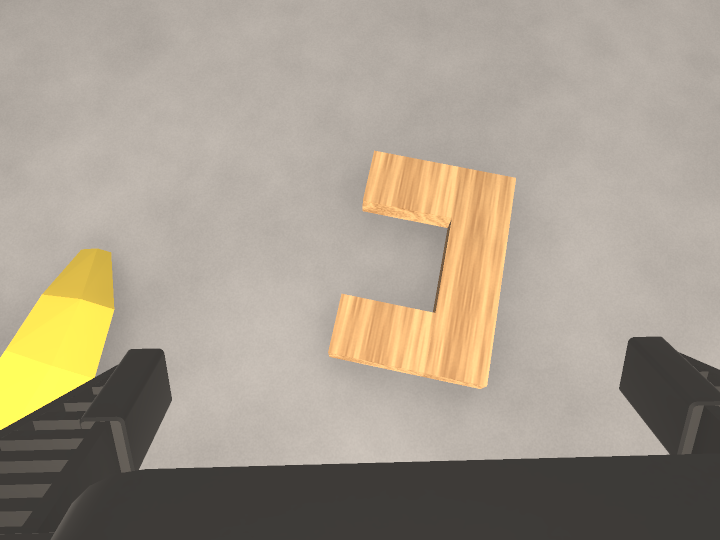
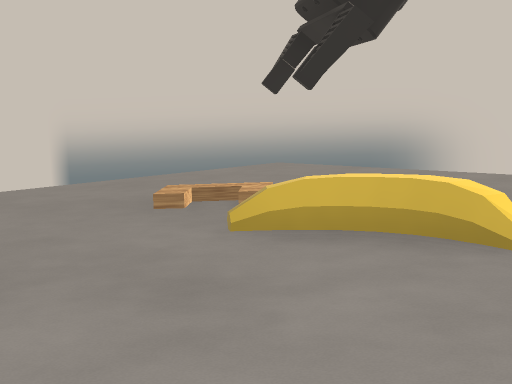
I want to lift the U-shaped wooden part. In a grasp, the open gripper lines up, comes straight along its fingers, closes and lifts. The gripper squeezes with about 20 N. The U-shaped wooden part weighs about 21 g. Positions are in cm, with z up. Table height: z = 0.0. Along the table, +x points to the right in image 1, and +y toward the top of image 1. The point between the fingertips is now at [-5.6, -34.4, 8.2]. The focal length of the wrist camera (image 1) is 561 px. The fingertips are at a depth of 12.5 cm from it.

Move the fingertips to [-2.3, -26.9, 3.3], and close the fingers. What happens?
The fingers miss it, and close on air.

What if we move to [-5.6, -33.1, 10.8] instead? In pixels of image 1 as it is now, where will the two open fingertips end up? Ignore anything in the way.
[130, 287] and [677, 275]

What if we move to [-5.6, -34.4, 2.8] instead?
[222, 396] and [544, 388]

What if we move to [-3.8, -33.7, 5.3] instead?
[271, 363] and [636, 354]
